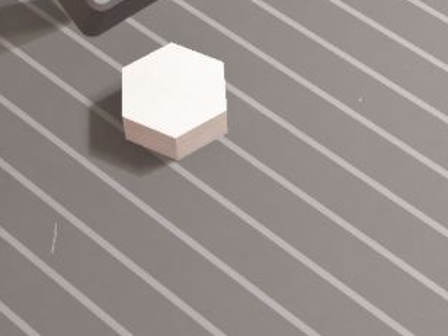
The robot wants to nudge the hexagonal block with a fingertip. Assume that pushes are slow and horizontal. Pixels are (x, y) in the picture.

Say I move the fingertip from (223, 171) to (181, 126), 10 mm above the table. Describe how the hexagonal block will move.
It slides, and turns clockwise by about 5° (seen from above).
